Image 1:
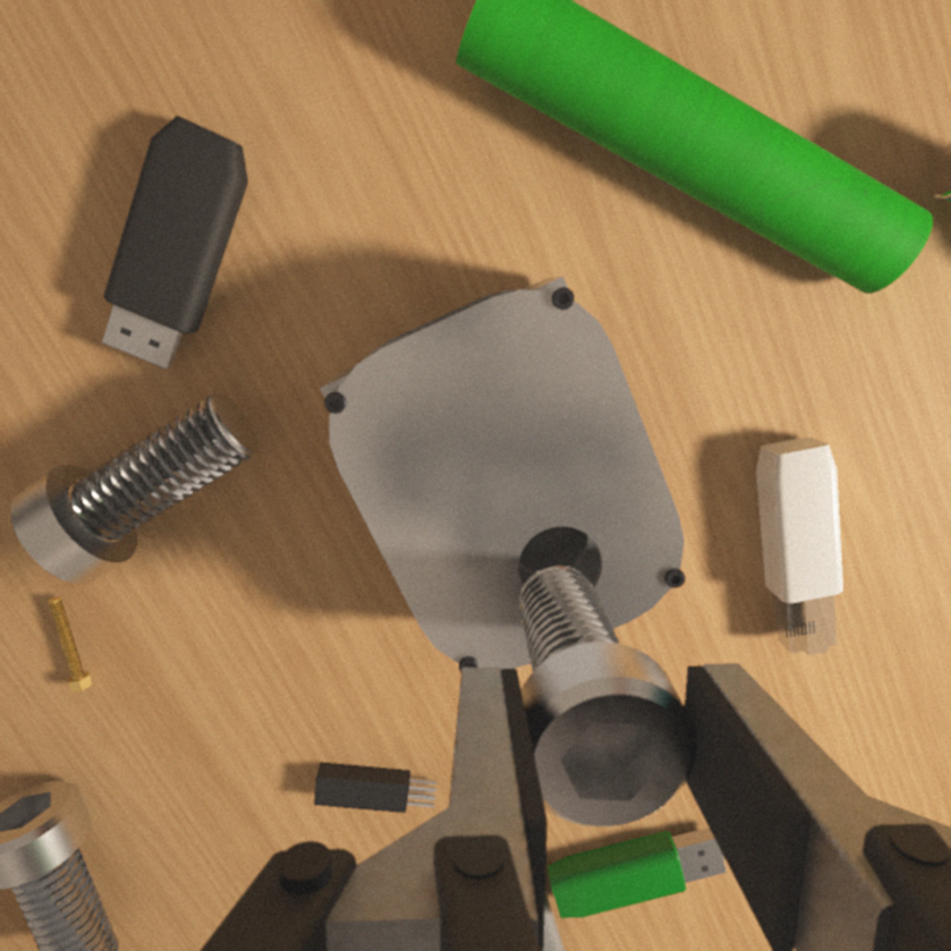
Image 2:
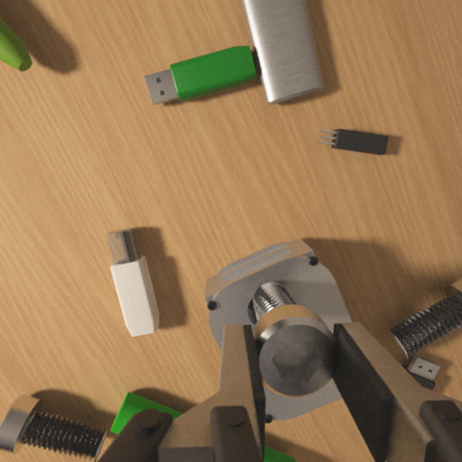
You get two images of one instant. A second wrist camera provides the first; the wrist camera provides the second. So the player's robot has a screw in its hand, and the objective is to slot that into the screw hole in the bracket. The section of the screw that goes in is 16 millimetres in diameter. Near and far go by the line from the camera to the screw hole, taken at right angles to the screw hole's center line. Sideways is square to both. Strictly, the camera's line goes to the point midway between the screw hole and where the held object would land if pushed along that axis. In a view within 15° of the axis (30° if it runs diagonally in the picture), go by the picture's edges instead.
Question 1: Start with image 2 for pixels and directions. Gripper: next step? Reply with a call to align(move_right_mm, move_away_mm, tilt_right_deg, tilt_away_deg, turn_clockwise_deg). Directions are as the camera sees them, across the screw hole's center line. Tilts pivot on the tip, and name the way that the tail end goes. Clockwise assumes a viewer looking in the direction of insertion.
align(-3.1, 5.4, -1, 2, 0)
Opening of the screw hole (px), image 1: (560, 566)
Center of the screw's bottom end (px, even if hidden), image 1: (556, 599)
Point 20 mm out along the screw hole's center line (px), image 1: (578, 609)
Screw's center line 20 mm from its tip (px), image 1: (574, 652)
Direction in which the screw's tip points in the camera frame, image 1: [-0.05, -0.29, 0.96]
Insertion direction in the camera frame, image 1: [-0.04, -0.25, 0.97]
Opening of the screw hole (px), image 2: (267, 310)
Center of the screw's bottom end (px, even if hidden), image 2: (271, 299)
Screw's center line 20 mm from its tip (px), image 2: (279, 319)
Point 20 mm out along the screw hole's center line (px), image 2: (275, 332)
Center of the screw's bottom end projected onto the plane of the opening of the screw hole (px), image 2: (270, 296)
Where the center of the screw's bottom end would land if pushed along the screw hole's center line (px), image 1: (554, 594)
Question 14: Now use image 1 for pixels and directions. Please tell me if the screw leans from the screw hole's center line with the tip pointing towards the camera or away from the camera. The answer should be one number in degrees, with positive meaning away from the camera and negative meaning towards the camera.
-2
